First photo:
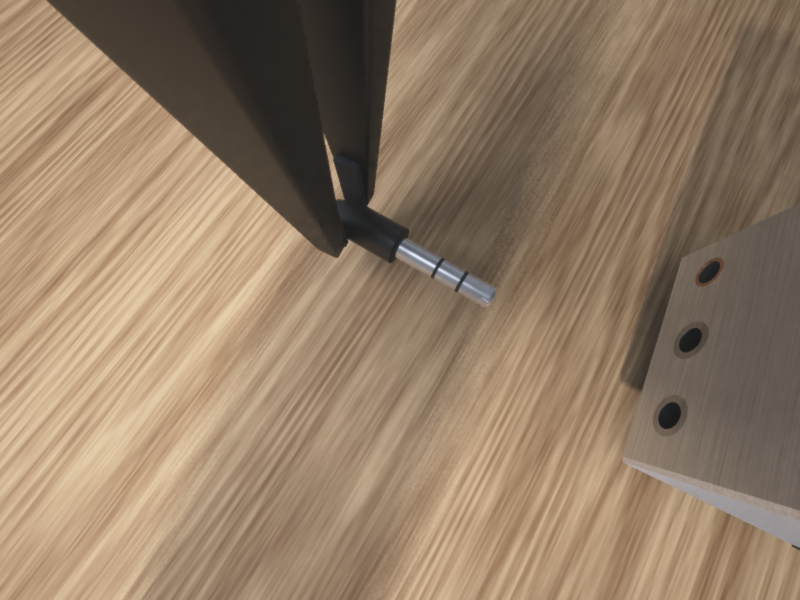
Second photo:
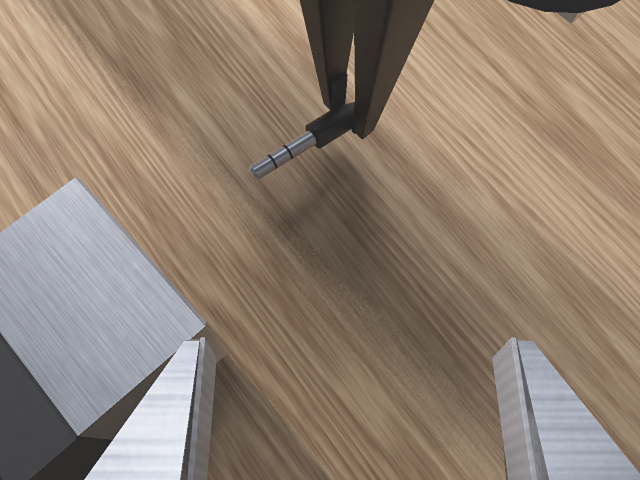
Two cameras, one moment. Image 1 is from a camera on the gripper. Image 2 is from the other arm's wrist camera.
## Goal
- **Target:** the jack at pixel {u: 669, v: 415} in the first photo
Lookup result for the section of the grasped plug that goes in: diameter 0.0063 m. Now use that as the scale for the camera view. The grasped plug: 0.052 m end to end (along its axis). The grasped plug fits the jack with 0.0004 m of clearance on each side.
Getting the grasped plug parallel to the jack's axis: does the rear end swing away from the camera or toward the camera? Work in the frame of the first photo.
toward
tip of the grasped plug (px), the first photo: x=492, y=299
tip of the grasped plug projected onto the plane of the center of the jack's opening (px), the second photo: x=148, y=257
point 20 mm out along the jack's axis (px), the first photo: x=591, y=379
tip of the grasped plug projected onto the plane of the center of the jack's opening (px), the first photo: x=677, y=383
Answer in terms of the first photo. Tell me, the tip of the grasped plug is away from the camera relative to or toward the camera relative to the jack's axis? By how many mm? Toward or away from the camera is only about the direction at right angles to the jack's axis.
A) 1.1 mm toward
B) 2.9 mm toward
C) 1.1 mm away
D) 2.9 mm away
D
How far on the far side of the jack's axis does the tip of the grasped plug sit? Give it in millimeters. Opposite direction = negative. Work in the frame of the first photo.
2.9
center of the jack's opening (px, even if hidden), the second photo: x=133, y=240
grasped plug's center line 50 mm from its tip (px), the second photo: x=352, y=112
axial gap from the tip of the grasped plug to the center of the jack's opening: 50.6 mm
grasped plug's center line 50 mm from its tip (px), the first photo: x=341, y=214
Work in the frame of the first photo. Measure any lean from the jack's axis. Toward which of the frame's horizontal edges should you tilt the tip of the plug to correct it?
Toward the top edge
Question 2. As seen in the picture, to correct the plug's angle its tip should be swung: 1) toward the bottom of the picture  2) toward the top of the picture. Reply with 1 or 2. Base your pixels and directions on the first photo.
2
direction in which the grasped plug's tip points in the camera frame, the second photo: [-0.80, 0.54, -0.26]
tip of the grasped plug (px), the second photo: x=251, y=174
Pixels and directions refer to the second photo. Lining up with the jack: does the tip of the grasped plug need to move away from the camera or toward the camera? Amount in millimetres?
away, 3.4 mm
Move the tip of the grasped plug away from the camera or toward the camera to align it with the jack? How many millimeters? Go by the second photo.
away, 3.4 mm
